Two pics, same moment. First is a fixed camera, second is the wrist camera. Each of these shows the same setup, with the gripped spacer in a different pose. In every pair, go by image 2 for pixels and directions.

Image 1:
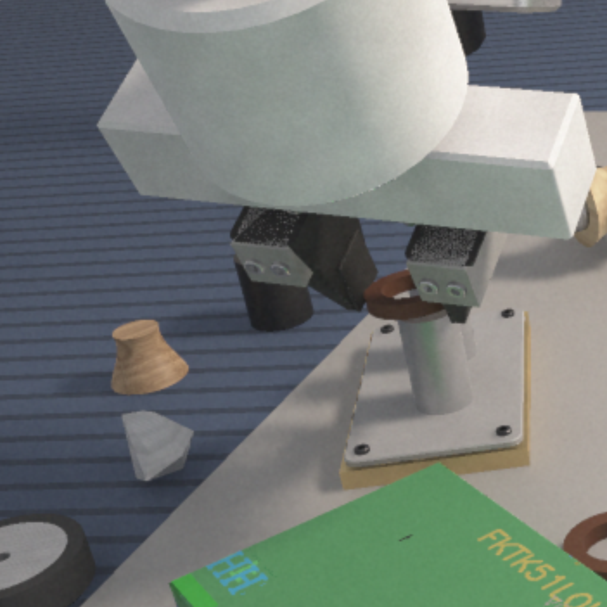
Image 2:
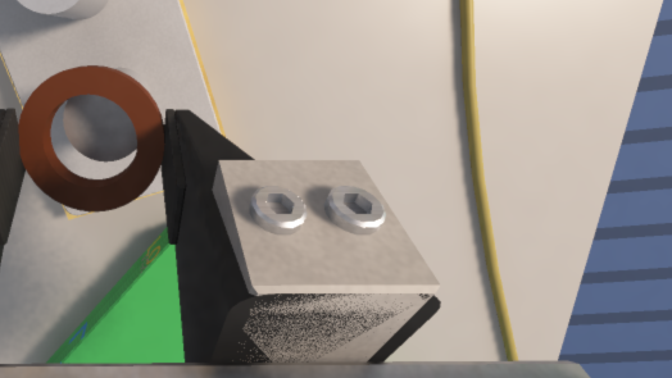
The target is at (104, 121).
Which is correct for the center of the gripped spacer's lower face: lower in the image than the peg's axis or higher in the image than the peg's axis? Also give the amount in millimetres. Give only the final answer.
2 mm lower

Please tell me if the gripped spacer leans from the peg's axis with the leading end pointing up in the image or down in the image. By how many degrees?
1 deg down
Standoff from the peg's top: 4 mm

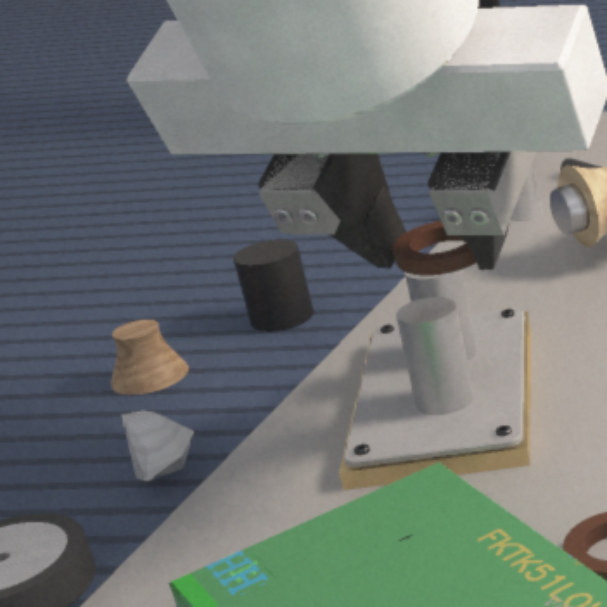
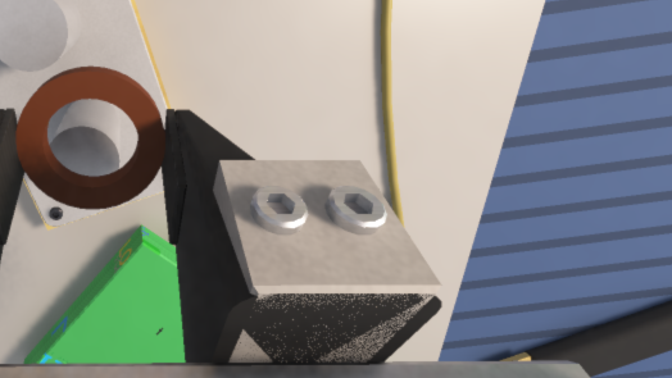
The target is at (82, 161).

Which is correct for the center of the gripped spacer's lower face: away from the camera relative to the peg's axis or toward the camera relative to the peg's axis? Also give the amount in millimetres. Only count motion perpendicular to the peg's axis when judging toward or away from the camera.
12 mm toward

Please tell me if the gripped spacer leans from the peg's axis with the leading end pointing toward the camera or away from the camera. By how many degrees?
3 deg toward
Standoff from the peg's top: 14 mm
